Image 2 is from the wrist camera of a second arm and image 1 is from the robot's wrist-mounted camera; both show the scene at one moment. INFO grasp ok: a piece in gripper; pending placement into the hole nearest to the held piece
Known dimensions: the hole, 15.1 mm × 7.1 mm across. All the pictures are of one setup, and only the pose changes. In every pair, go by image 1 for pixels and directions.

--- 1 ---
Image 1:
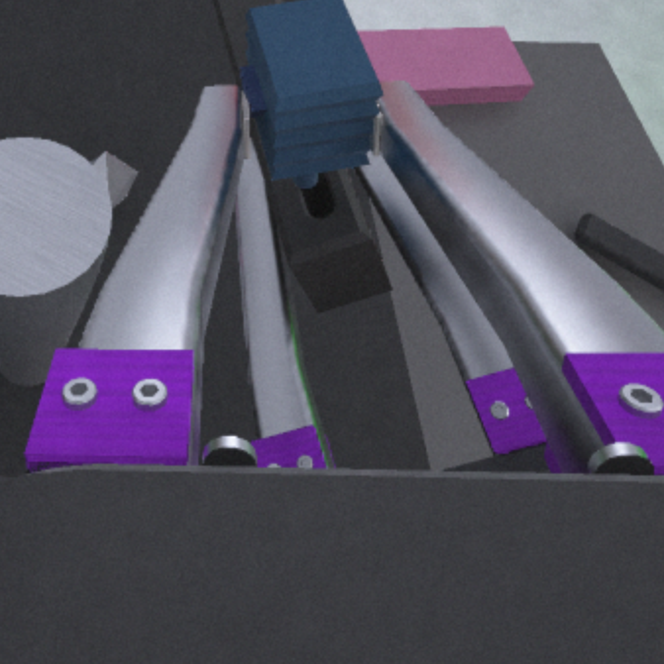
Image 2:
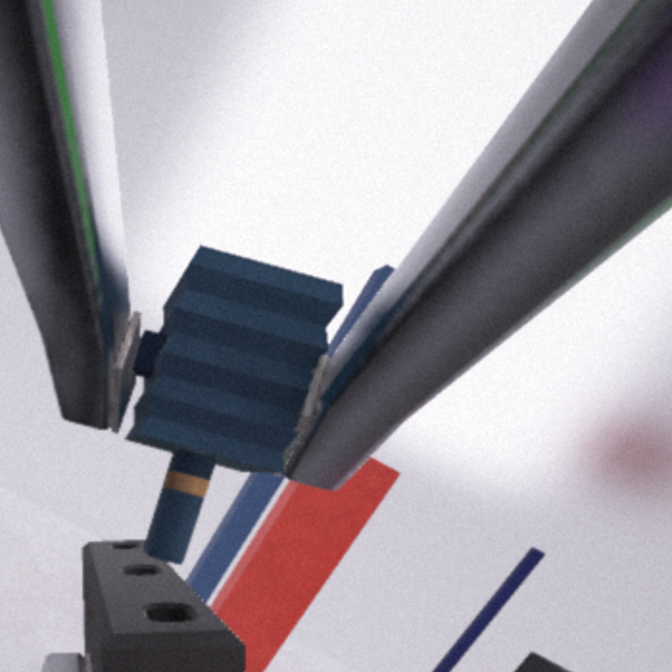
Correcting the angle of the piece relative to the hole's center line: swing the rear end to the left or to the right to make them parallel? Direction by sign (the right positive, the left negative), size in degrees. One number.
-18
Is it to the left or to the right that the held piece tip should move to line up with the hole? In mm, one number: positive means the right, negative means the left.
0.6
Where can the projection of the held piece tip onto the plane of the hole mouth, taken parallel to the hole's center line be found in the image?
(309, 184)
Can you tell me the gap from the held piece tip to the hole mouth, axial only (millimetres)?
9.0 mm

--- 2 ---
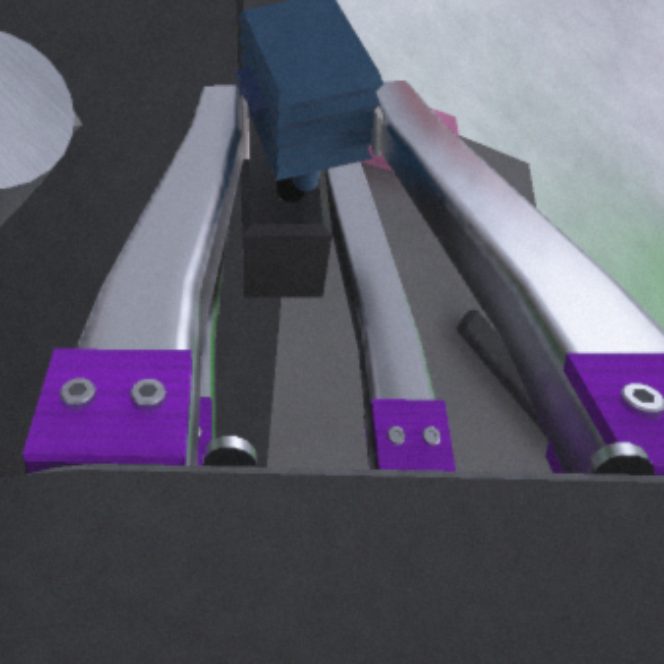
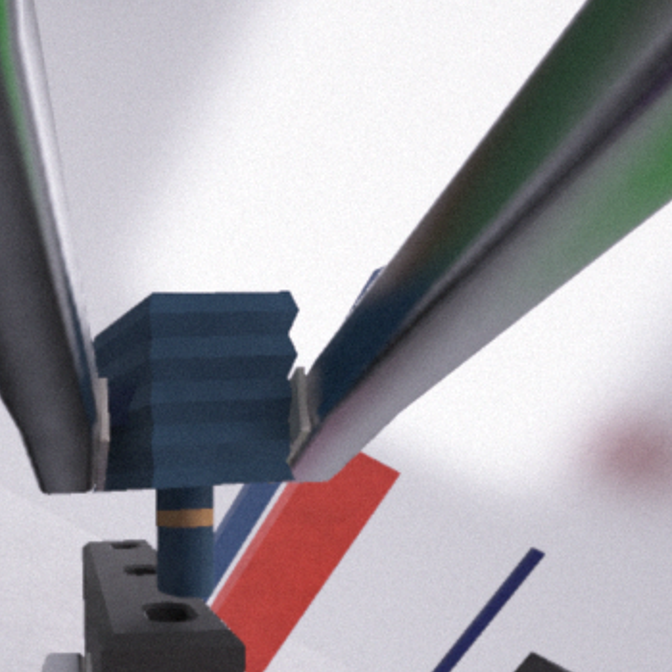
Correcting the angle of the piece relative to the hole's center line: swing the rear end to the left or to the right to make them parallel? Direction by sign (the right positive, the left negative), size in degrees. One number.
1
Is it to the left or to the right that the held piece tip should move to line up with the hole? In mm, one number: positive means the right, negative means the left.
-2.5
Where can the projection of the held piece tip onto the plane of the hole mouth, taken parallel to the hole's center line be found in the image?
(299, 178)
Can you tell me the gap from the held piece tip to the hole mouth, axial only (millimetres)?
3.2 mm
